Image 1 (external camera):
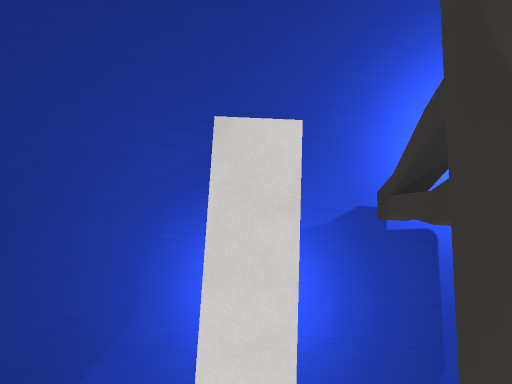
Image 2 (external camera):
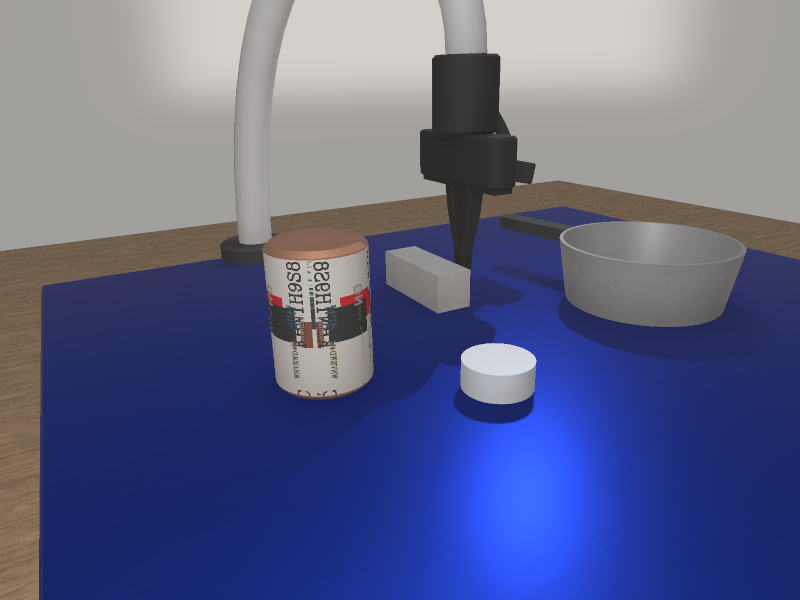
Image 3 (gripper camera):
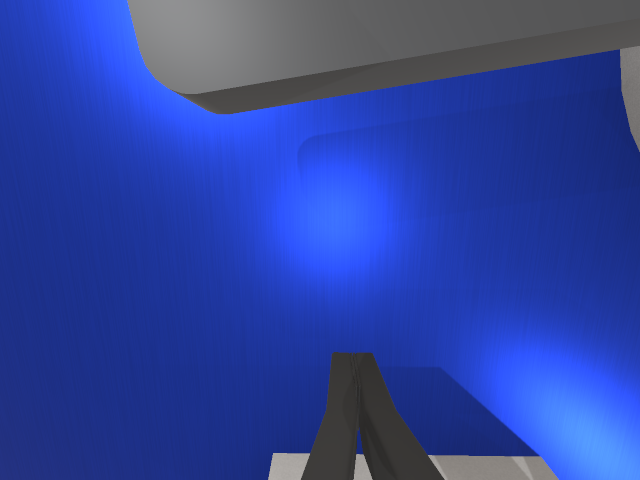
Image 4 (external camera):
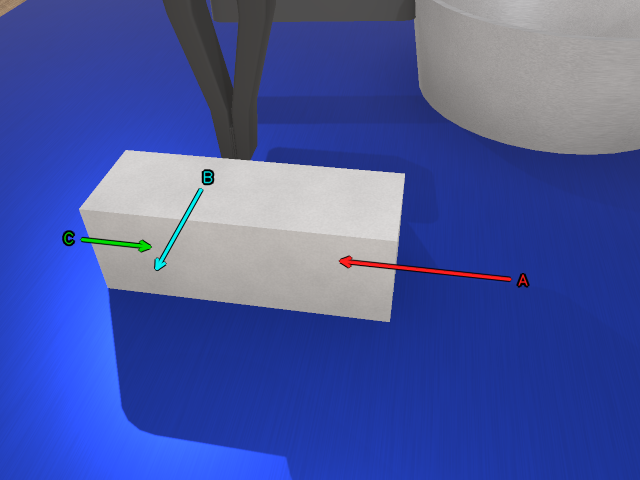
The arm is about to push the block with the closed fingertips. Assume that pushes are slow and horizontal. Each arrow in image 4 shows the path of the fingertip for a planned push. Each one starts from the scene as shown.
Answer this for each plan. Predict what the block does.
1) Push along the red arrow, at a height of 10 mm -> It slides along with almost no turn.
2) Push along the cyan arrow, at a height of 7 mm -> It slides, and turns counterclockwise by about 35° (seen from above).
